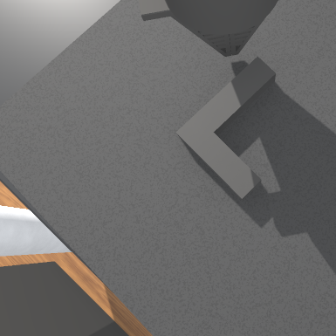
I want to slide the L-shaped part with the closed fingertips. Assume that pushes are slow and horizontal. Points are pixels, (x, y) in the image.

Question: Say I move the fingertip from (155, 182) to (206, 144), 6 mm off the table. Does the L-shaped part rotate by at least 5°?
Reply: No
